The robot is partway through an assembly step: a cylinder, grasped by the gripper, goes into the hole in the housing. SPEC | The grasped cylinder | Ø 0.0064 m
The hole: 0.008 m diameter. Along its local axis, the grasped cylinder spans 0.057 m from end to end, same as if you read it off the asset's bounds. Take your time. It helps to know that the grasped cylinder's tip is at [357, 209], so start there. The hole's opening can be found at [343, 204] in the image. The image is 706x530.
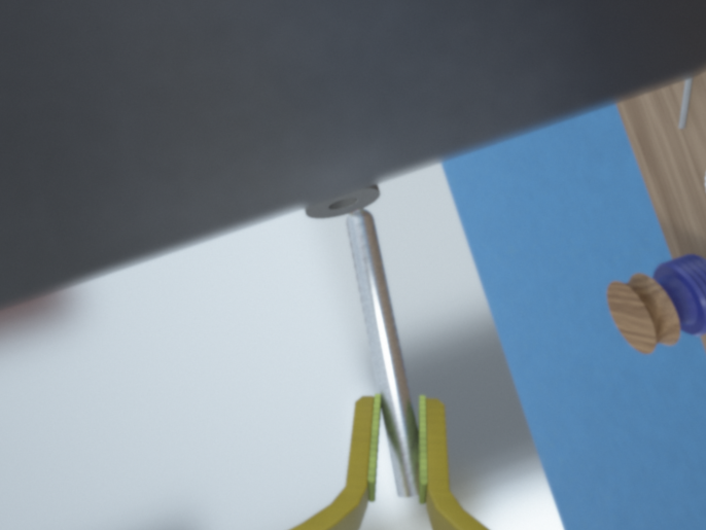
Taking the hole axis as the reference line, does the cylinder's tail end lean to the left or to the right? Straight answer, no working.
Left
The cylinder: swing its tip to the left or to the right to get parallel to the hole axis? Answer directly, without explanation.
Left
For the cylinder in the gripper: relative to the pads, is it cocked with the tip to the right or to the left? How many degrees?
14° left
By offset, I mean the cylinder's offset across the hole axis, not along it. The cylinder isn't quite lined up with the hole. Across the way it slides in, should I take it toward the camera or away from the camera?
away
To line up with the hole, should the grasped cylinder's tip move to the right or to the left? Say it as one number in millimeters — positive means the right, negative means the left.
-3
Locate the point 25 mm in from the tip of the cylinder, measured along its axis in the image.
[379, 321]
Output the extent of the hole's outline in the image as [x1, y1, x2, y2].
[329, 198, 357, 209]
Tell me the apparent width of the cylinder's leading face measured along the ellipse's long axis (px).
13
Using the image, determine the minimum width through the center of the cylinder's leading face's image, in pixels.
4
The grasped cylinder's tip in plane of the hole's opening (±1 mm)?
No
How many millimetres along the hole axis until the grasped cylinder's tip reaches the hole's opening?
10 mm
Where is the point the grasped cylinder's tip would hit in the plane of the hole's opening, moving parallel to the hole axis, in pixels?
[346, 170]
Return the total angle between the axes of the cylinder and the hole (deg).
5
